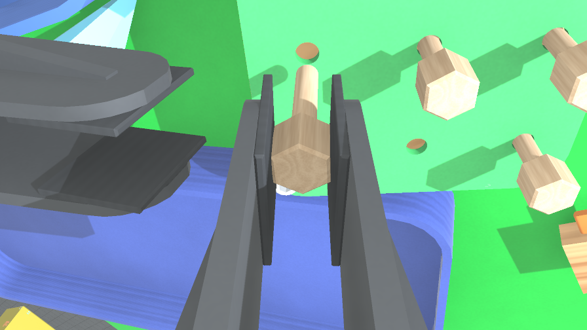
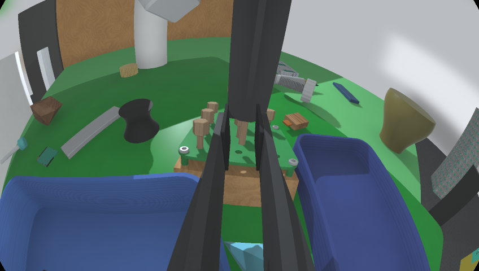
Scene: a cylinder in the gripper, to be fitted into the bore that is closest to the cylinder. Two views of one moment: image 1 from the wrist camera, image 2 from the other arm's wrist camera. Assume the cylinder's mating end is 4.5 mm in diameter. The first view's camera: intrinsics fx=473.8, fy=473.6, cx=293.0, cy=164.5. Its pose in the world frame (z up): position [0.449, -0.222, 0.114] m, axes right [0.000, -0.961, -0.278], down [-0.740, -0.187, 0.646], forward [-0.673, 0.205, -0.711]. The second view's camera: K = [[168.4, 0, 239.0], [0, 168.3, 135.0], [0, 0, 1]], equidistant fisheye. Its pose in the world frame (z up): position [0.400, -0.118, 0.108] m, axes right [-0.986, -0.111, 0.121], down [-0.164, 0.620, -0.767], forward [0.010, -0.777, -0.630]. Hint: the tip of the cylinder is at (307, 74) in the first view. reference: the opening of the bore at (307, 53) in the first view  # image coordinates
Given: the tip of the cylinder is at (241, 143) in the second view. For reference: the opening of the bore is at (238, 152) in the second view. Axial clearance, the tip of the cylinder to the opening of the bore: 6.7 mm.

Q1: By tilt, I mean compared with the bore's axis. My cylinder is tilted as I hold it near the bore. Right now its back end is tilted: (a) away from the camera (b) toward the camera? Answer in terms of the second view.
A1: b

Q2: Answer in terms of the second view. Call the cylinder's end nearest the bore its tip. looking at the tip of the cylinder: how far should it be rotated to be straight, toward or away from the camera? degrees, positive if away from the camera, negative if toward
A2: -2°
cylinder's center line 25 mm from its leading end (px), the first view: (301, 154)
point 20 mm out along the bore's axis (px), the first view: (307, 107)
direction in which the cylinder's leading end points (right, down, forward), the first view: [0.06, -0.66, 0.75]
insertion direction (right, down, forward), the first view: [0.02, -0.66, 0.75]
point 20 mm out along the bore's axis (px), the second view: (242, 124)
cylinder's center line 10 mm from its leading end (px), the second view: (243, 129)
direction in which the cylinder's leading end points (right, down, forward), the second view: [-0.12, 0.89, 0.44]
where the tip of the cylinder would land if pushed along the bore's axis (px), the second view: (240, 152)
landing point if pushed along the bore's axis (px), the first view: (306, 58)

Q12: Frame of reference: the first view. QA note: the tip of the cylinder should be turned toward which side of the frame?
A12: Left
